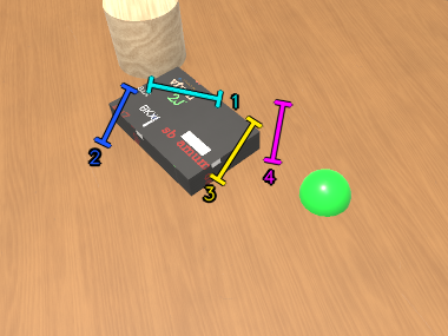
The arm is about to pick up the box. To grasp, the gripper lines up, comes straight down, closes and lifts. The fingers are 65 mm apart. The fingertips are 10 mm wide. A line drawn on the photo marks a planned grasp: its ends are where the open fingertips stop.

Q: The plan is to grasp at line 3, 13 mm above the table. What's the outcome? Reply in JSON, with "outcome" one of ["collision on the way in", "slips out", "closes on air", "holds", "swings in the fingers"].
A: {"outcome": "slips out"}
